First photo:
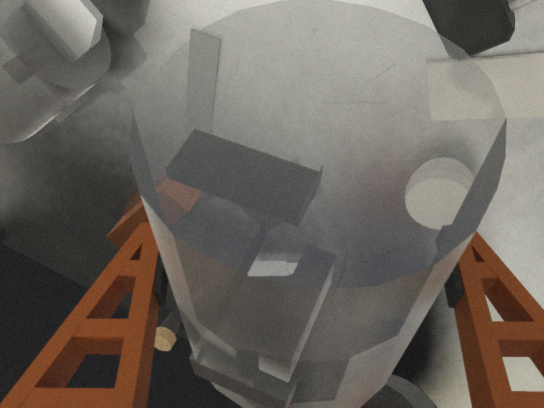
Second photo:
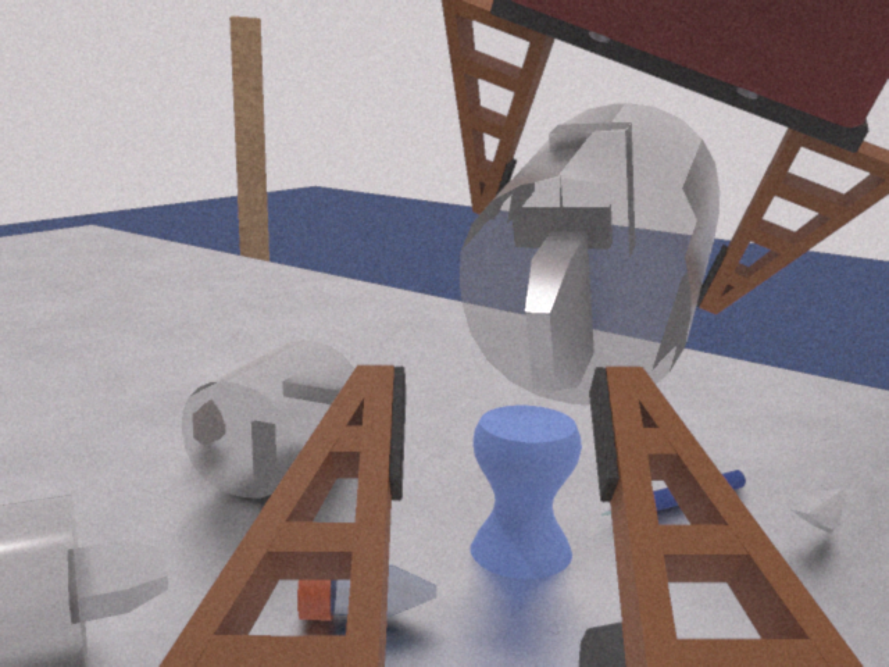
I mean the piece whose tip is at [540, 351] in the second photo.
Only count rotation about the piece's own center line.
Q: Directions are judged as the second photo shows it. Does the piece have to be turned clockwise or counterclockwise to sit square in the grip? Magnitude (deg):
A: clockwise, 24 degrees
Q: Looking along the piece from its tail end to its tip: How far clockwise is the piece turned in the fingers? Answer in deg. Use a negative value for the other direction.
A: 24
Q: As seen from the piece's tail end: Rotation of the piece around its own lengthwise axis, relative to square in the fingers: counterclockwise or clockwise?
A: clockwise
